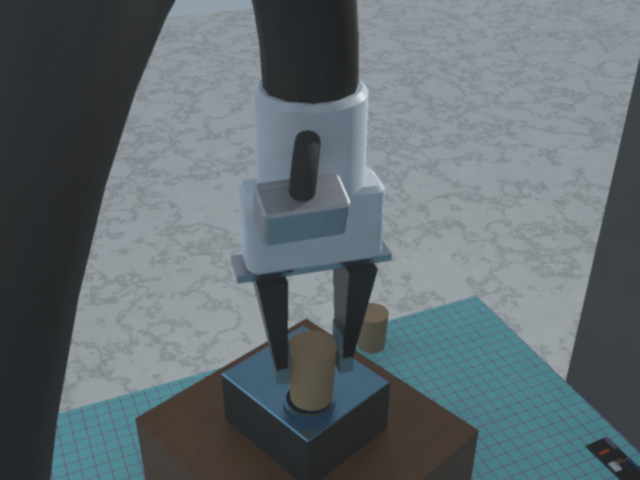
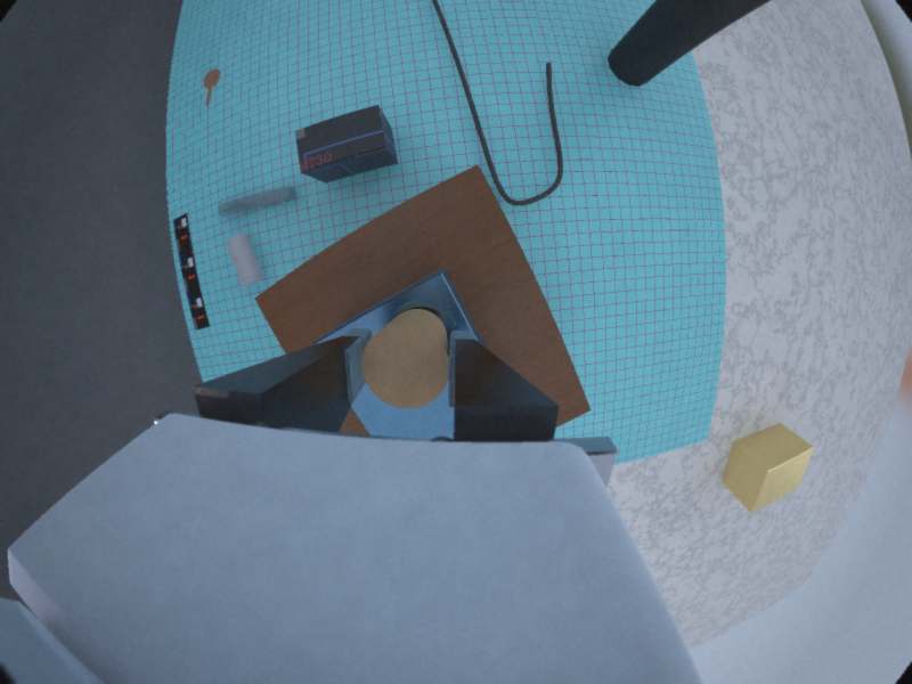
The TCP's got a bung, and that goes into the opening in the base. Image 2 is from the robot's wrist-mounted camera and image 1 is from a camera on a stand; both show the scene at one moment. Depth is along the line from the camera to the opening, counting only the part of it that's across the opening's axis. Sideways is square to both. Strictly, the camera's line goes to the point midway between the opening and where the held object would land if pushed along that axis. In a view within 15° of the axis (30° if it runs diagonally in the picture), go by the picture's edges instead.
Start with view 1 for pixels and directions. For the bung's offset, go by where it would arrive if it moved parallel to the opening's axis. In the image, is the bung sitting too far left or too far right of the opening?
Right

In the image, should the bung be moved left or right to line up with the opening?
Left

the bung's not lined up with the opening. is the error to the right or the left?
to the right
